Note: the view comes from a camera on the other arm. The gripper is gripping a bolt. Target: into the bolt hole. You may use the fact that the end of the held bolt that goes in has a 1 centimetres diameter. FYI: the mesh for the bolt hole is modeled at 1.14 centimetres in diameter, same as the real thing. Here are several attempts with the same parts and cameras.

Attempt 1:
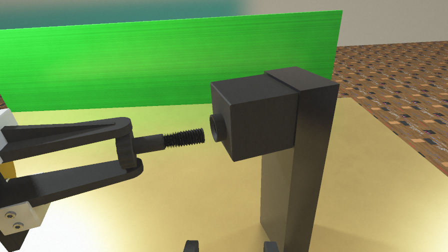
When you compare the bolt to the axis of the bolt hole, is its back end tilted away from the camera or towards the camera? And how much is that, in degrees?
towards, 2°
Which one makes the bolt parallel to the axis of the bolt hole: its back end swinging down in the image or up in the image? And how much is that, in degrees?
down, 3°
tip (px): (203, 135)
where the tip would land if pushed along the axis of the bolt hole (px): (214, 133)

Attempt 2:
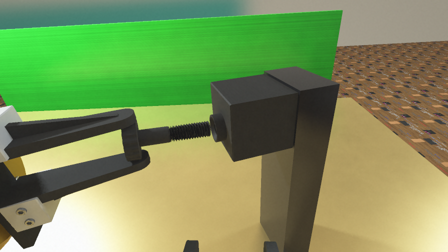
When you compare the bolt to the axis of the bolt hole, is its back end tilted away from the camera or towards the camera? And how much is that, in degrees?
towards, 2°
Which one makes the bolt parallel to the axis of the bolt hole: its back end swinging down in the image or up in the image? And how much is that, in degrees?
down, 3°
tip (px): (208, 128)
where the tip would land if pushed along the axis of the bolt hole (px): (213, 127)

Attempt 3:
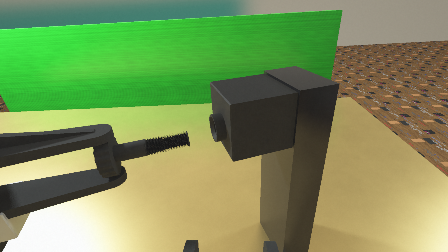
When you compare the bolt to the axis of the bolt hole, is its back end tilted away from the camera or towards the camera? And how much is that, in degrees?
away, 2°
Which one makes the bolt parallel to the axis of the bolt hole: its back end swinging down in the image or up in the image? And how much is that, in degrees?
0°
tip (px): (188, 138)
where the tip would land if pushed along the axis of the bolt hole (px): (215, 133)

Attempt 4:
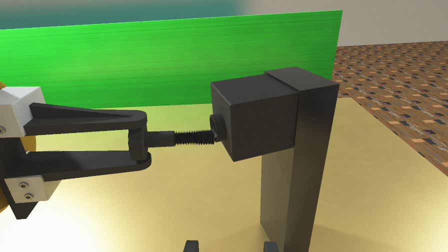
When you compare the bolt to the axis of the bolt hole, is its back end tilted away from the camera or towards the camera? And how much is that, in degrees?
away, 4°
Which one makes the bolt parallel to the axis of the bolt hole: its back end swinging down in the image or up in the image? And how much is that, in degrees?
down, 9°
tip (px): (213, 136)
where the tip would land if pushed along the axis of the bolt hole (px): (215, 136)

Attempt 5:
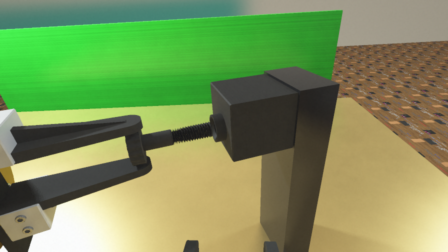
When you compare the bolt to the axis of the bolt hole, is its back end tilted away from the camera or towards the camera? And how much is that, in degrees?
0°
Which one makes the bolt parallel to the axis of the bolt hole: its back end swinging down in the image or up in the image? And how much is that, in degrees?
0°
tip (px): (210, 129)
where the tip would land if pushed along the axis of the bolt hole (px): (213, 128)

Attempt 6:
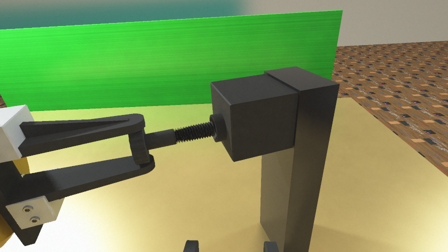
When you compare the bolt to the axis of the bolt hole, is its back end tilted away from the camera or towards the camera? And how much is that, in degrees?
0°
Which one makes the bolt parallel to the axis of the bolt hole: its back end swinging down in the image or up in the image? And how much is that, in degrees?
0°
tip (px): (213, 128)
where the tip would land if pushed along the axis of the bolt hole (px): (213, 128)

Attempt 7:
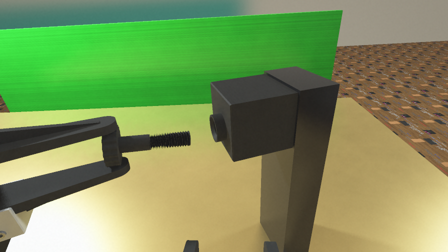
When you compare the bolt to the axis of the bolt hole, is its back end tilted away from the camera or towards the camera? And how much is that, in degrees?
towards, 4°
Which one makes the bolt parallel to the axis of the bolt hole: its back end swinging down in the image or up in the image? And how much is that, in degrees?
down, 6°
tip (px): (189, 138)
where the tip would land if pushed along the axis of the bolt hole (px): (212, 133)

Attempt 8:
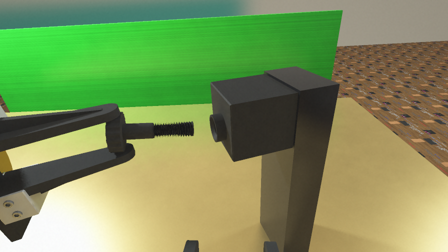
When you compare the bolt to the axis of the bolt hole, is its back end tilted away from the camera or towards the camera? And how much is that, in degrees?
0°
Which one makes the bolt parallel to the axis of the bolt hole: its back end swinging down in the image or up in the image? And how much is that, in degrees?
down, 9°
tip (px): (193, 128)
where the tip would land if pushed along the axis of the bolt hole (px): (211, 125)
